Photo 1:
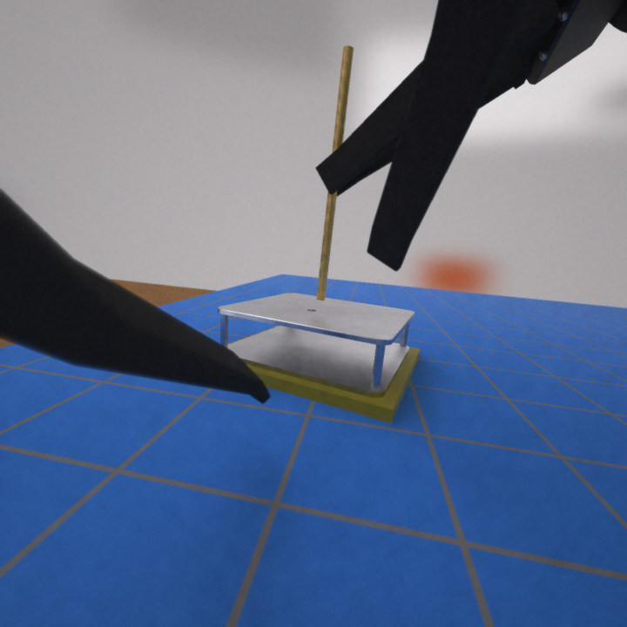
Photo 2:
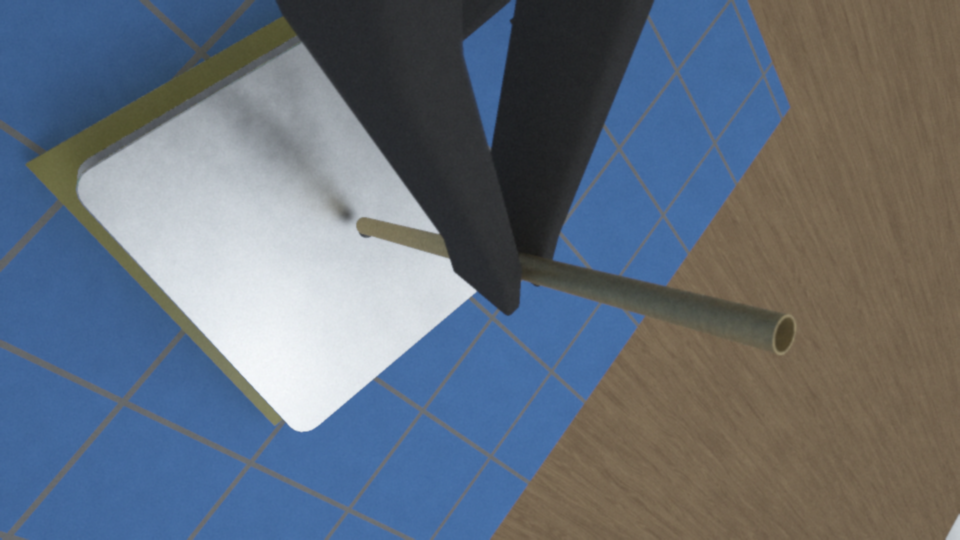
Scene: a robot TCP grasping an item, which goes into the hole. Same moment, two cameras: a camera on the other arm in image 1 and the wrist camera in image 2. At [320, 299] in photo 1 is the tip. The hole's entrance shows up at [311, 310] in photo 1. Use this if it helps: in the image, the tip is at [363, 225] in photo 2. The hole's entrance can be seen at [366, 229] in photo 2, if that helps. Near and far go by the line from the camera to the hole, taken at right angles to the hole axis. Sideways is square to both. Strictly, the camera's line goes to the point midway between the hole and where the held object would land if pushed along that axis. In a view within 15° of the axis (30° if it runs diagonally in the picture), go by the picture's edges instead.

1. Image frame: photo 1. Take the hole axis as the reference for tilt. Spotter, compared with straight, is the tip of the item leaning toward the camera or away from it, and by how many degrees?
Away from the camera, 4°

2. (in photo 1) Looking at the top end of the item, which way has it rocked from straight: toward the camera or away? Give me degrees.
Toward the camera, 4°

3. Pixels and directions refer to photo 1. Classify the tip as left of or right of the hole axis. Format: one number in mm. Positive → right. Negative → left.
5.6

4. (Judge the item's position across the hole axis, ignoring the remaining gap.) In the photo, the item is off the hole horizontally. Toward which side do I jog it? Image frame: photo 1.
The left side

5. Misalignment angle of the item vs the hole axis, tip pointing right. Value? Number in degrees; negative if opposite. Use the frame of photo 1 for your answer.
-1

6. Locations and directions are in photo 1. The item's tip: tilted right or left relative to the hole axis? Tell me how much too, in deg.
Left, 1°

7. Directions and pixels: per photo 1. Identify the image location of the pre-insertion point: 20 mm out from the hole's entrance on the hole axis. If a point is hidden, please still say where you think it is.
[314, 282]

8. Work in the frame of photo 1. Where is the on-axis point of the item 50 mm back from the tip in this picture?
[328, 227]

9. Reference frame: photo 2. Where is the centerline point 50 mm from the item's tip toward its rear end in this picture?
[435, 243]

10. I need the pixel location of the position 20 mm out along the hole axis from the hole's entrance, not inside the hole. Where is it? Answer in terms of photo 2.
[389, 240]

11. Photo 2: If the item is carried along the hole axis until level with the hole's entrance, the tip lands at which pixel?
[355, 221]

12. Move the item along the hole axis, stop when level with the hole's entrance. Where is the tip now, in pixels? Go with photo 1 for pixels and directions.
[319, 311]
